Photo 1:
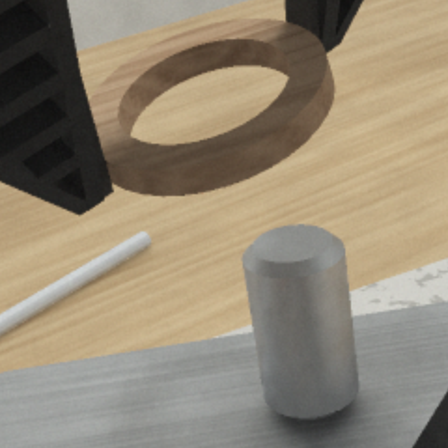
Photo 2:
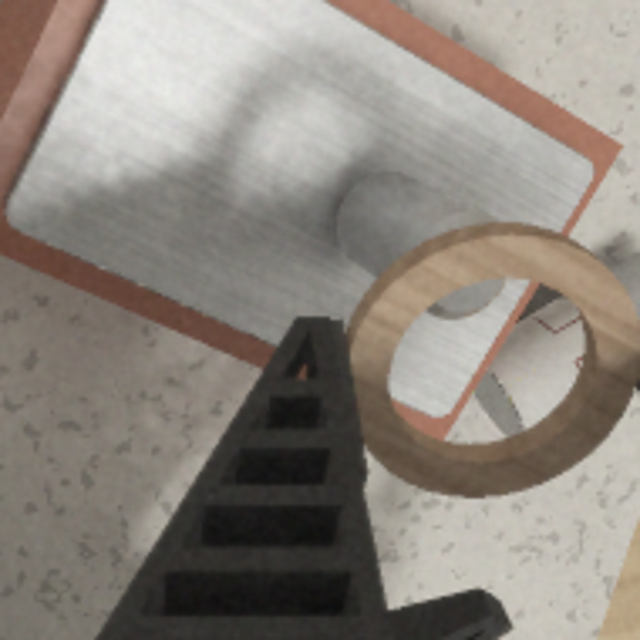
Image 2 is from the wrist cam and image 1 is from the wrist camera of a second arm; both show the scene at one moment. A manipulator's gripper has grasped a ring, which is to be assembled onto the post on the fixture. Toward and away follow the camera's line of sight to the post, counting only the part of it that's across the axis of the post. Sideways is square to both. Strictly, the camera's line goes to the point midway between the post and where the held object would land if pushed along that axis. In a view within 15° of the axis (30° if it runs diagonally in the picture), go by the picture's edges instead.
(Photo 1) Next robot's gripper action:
Swing the ring's back end 10 degrees right and 11 degrees away from the camera, pivoting on its leading end. Shift the ring 9.7 mm right and 9.0 mm away from the camera. Then push it straight on.
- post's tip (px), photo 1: [292, 242]
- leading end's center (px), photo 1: [213, 116]
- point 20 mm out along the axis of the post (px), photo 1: [278, 135]
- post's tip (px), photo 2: [468, 269]
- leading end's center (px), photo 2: [482, 357]
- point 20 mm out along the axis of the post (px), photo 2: [537, 309]
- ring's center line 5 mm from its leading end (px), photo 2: [492, 373]
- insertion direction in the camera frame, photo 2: [-0.25, -0.37, 0.89]
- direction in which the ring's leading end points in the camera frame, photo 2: [0.00, -0.46, 0.89]
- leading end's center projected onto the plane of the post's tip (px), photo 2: [391, 294]
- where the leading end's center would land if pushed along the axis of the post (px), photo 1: [239, 274]

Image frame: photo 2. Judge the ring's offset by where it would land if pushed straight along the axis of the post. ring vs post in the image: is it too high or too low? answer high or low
low

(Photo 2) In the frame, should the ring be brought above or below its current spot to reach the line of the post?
Above

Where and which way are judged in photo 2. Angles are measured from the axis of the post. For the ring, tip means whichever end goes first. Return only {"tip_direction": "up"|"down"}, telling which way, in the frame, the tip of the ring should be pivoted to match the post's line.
{"tip_direction": "down"}

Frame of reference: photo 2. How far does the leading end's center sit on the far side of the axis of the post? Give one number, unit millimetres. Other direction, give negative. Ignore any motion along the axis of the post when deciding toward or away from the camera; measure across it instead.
-9.2
